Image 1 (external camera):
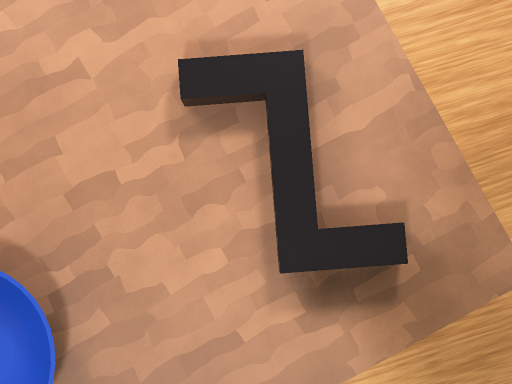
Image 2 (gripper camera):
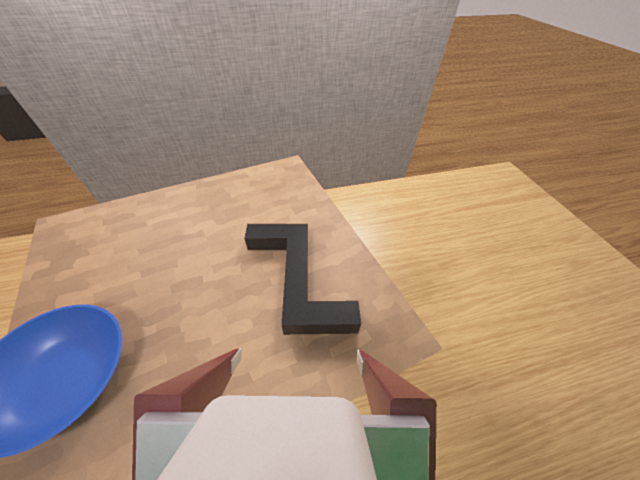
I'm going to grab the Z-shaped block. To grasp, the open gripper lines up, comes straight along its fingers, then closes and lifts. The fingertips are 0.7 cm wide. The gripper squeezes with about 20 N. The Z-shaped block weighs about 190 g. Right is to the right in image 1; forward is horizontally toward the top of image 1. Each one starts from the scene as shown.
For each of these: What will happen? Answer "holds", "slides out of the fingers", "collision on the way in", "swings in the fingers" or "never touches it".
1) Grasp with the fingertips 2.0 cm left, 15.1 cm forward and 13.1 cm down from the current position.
holds
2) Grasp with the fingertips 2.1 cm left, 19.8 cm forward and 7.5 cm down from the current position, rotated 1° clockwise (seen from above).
never touches it
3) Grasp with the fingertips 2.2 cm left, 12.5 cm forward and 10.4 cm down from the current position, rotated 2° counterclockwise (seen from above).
never touches it
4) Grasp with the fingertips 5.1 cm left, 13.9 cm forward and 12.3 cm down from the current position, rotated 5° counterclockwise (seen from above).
collision on the way in
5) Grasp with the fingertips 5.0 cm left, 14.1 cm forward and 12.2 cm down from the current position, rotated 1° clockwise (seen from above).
collision on the way in
